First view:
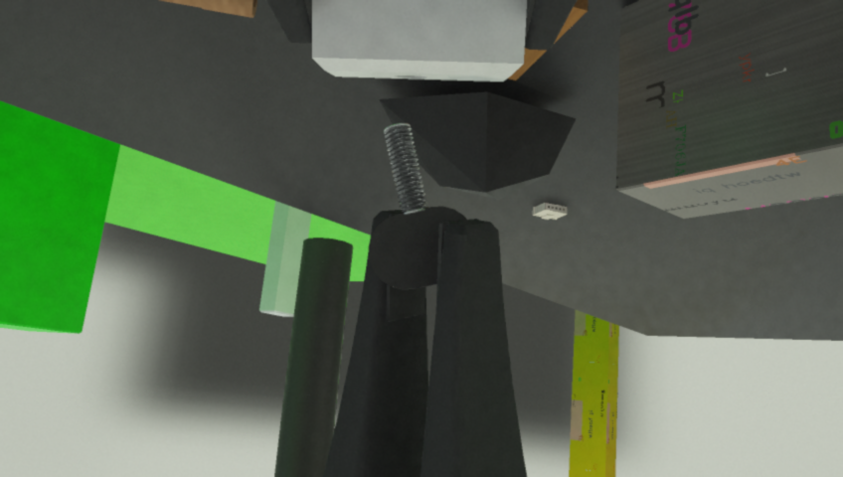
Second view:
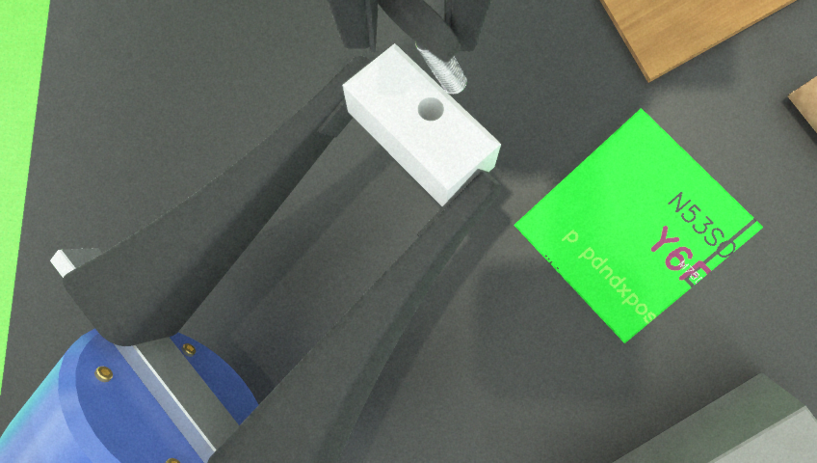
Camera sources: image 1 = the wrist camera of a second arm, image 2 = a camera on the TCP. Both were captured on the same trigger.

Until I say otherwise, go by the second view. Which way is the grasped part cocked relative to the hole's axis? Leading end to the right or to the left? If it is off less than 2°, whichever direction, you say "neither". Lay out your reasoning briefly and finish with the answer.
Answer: Leading end at [455, 83]
30 mm back along its center line: [408, 8]
If it were straight, that would be at [464, 2]
The difference has a component of 55.1 px to the left
At about 5.18 px/mm, that's 55.1 / 5.18 = 10.6 mm
Its rear end leans asin(10.6 / 30) = 21° that way, so its leading end points to the right
Final answer: right
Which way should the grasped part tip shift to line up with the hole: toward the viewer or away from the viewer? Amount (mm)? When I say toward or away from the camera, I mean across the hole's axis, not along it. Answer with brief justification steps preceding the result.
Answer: The second view: leading end at [455, 83], hole at [430, 109]
The first view: leading end at [396, 127], hole at [410, 76]
Let g be the gap along the axis, d the offset away from the second view's camera, and s the offset to the right in the second view
s ≈ 5.4 mm
In the second view it looks 6.1 mm out along the axis: 0.47 g + 0.88 d - 0.03 s = 6.1
In the first view it looks 10.6 mm out along the axis: 1.0 g + 0.06 d + 0.06 s = 10.6
Solving: g = 10.2 mm, d = 1.7 mm
Final answer: 1.7 mm toward
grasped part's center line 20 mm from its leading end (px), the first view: [416, 218]
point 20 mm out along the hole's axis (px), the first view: [407, 175]
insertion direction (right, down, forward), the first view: [0.03, -0.99, -0.15]
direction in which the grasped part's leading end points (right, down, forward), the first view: [-0.21, -0.97, 0.12]
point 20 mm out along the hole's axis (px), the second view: [432, 65]
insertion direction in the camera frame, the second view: [0.02, 0.31, 0.95]
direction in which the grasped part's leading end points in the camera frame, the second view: [0.37, 0.29, 0.88]
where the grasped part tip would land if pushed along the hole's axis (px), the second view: [452, 104]
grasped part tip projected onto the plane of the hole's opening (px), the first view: [398, 78]
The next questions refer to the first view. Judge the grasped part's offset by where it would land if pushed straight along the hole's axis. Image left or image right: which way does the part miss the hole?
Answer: Image left
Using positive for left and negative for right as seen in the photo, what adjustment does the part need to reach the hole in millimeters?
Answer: -2.6 mm
